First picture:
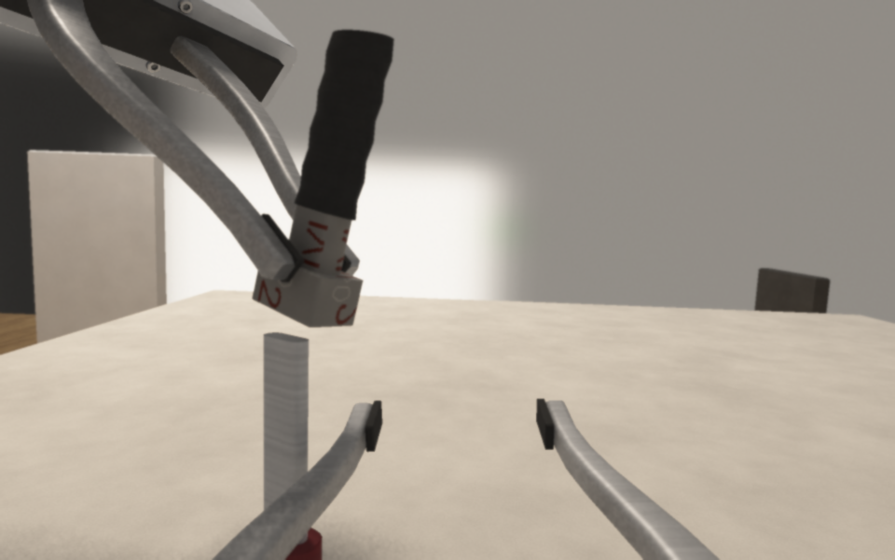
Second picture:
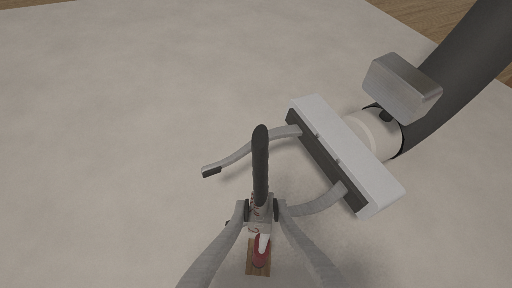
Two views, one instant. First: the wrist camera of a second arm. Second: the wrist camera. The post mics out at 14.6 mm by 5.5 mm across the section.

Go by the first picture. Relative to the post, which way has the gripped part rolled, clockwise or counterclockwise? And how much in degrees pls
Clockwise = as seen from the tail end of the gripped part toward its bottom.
2 degrees clockwise
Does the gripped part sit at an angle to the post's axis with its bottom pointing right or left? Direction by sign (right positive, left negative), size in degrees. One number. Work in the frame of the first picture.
-11
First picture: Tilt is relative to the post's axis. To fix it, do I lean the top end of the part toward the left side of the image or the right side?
Left side
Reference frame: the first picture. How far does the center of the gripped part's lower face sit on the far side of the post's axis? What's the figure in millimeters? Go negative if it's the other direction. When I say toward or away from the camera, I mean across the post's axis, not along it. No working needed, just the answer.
3.7
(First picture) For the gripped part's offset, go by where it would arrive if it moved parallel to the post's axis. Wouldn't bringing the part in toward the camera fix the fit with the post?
Yes
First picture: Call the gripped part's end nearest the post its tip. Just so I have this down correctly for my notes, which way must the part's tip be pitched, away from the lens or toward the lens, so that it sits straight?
Toward
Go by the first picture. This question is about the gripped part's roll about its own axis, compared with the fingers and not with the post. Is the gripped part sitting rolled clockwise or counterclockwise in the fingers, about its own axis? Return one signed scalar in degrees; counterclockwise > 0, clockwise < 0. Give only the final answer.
-7
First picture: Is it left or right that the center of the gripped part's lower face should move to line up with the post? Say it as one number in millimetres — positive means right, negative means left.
-4.1
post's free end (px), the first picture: [285, 337]
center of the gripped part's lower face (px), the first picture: [302, 312]
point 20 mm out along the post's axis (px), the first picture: [286, 260]
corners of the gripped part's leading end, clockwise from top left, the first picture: [249, 298], [296, 299], [354, 326], [309, 328]
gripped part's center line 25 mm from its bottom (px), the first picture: [322, 220]
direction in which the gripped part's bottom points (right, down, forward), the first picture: [-0.24, 0.96, 0.13]
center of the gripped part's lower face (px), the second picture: [261, 217]
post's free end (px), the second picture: [268, 221]
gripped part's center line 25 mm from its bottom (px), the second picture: [261, 194]
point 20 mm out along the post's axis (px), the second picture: [271, 209]
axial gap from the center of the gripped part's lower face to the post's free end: 5.8 mm
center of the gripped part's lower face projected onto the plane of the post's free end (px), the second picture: [260, 220]
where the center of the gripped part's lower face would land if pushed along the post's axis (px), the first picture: [302, 333]
